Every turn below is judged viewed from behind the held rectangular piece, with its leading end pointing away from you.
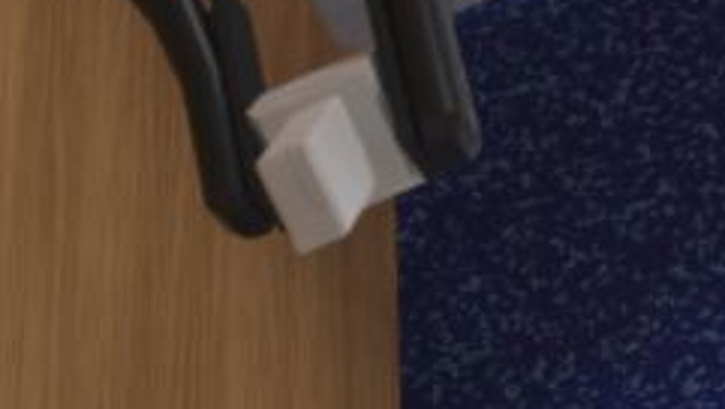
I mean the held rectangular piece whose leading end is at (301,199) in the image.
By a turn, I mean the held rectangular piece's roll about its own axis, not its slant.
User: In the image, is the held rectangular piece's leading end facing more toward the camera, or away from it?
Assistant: toward

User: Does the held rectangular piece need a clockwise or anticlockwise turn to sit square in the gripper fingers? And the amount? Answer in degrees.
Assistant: anticlockwise, 4°
